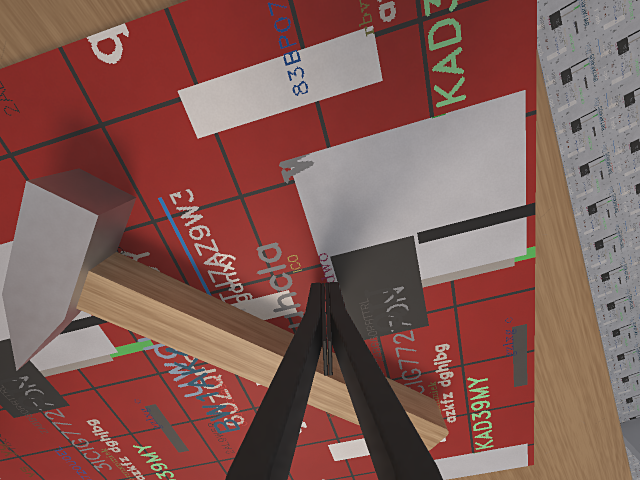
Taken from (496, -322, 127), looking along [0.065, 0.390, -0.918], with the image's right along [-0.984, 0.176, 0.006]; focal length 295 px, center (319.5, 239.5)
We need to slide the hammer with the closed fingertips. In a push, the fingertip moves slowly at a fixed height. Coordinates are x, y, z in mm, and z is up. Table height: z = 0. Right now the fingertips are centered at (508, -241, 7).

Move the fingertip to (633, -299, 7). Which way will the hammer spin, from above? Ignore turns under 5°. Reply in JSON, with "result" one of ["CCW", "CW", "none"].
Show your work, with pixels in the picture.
The push goes from (325, 297) to (18, 231).
In the picture, it goes mostly left.
The center of mass is at (97, 278). Projected to the push's height, it's at (104, 272).
The push's line passes above the center of mass.
Pushing left, above the center of mass, turns it counterclockwise.
Answer: {"result": "CCW"}

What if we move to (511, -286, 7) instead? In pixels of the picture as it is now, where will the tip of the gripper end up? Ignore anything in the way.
(300, 210)

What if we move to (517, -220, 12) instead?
(314, 340)

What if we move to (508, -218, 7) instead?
(332, 334)

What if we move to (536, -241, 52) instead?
(248, 385)

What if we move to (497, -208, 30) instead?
(363, 383)
